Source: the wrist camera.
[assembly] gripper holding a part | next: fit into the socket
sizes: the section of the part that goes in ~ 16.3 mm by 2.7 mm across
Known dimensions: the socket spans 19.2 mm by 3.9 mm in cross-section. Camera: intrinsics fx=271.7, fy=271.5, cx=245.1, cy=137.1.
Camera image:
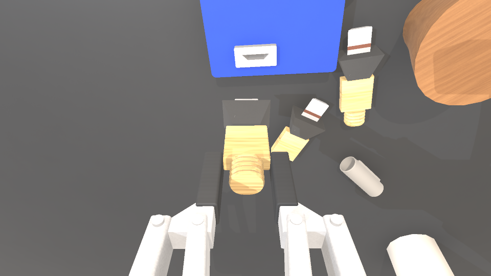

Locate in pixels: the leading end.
(246, 100)

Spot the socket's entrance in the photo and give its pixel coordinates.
(255, 56)

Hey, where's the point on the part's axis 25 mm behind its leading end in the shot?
(246, 119)

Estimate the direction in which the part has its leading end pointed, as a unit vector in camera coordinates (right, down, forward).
[0.00, -0.60, 0.80]

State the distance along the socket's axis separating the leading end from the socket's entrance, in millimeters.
20.8

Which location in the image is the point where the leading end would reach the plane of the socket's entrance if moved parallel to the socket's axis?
(247, 87)

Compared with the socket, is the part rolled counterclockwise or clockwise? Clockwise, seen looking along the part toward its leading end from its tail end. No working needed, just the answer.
Clockwise

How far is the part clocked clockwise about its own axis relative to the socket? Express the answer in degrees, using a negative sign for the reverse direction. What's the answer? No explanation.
4

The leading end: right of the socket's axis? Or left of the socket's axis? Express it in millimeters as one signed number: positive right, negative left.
-3.7

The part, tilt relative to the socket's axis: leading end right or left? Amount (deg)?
3 degrees left

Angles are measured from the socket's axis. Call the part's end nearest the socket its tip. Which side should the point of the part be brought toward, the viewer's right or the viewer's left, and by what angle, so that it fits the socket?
The viewer's right, 3°

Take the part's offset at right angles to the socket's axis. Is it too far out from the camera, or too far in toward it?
Too far out from the camera, 24.2 mm.

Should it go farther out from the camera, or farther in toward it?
Farther in toward the camera, 24.2 mm.
